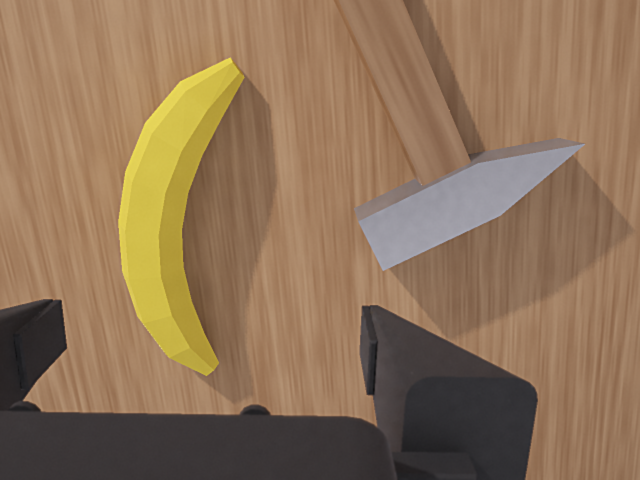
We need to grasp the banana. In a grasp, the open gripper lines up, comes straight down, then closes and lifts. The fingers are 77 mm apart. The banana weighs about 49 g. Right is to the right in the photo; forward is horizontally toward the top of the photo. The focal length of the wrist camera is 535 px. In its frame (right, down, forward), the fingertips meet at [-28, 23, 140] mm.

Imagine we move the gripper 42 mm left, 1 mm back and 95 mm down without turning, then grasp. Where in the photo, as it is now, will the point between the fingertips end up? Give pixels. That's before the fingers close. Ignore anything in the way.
[156, 232]

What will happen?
It's held firmly, and lifts cleanly.
